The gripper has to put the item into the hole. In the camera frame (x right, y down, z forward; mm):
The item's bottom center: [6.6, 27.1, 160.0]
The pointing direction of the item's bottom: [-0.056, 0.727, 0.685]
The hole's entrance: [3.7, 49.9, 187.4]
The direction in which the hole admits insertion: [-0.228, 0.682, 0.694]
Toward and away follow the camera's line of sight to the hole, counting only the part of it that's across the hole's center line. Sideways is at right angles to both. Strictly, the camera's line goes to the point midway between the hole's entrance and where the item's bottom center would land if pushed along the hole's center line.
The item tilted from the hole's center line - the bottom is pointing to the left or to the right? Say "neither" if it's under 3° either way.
right
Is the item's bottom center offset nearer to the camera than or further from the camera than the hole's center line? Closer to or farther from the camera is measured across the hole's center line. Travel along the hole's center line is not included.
nearer
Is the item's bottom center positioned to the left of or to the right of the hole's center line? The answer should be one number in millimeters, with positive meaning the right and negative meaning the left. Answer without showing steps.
-3.8
